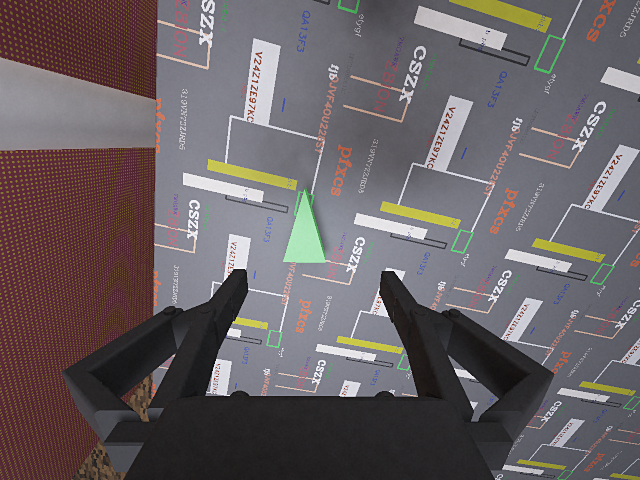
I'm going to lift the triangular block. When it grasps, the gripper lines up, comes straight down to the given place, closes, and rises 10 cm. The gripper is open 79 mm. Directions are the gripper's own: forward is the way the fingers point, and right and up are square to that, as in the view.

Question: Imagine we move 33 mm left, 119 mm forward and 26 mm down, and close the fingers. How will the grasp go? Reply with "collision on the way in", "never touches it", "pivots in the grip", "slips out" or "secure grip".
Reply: collision on the way in

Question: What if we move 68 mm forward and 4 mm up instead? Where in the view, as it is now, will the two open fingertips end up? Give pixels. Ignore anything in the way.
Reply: [267, 235] and [361, 236]

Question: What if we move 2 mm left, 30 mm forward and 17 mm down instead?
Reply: [256, 280] and [364, 281]
